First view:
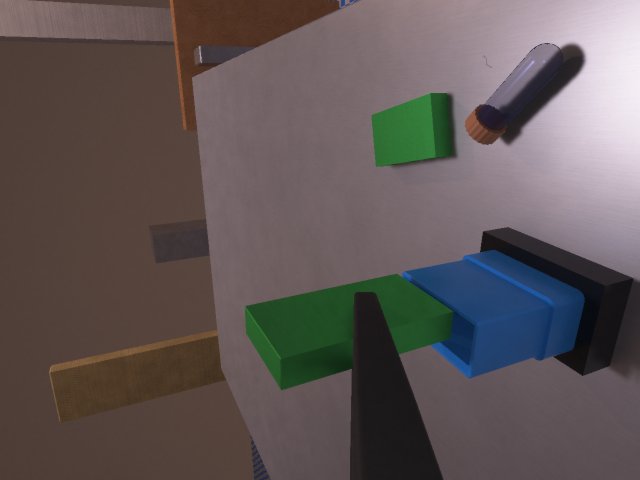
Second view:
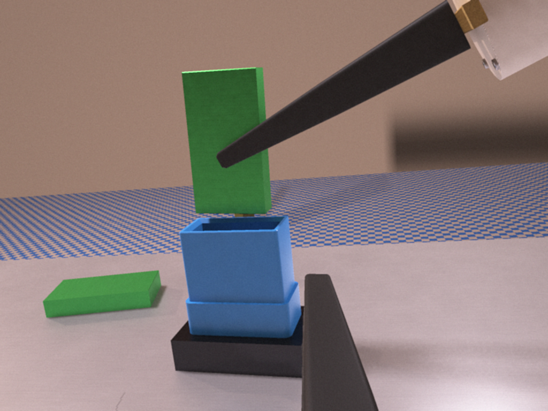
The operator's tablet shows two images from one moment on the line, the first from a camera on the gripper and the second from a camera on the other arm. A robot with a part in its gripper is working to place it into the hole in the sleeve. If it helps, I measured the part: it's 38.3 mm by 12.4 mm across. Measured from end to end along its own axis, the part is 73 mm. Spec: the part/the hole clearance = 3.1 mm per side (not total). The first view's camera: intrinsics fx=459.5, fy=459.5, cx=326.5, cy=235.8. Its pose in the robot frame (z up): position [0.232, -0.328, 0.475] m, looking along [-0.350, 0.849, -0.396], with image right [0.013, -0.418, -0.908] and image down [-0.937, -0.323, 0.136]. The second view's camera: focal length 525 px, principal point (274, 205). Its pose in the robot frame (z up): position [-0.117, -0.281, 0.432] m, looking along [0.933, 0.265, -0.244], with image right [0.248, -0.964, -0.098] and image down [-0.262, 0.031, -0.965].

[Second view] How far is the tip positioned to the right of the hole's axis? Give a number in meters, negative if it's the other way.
0.0005
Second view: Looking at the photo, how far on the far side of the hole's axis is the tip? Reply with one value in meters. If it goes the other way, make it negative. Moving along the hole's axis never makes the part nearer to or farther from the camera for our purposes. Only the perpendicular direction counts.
0.0085
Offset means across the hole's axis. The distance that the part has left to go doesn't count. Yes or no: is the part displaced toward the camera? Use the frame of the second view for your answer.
No
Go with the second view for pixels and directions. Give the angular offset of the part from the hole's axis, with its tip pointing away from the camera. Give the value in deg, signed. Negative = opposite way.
0.4
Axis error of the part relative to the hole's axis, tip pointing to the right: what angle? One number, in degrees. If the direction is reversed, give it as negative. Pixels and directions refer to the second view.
-2.1
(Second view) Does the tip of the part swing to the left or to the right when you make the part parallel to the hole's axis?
Right
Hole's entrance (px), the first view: (433, 320)
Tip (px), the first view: (422, 303)
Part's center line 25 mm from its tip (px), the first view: (372, 316)
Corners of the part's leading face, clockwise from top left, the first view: (397, 273), (454, 311), (450, 338), (395, 297)
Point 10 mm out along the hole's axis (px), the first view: (414, 325)
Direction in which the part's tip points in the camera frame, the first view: [0.89, -0.14, 0.43]
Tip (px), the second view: (233, 210)
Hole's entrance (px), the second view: (234, 223)
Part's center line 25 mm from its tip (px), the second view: (230, 164)
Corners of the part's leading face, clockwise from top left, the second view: (195, 213), (204, 207), (271, 208), (265, 214)
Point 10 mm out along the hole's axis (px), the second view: (232, 205)
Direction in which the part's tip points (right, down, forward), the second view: [0.06, 0.97, 0.25]
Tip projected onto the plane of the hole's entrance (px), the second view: (235, 219)
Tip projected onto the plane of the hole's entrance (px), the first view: (431, 301)
